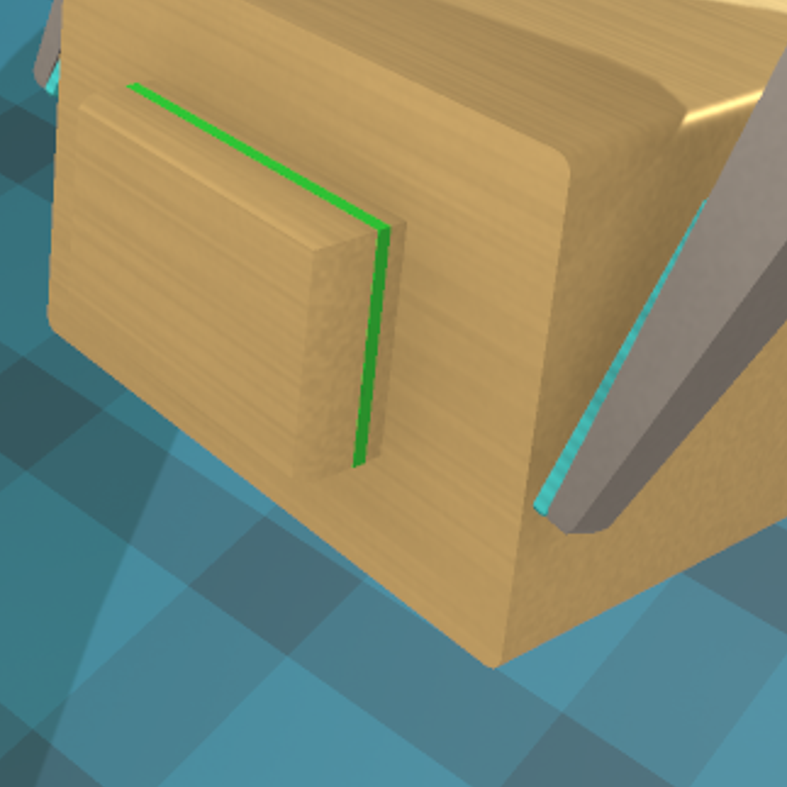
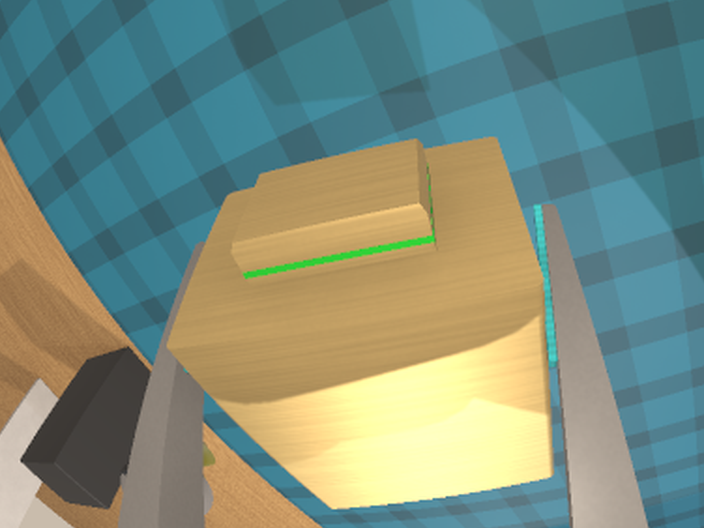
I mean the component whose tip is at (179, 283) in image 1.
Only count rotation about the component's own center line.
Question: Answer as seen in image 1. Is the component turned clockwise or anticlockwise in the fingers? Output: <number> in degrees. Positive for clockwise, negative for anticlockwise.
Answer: -8
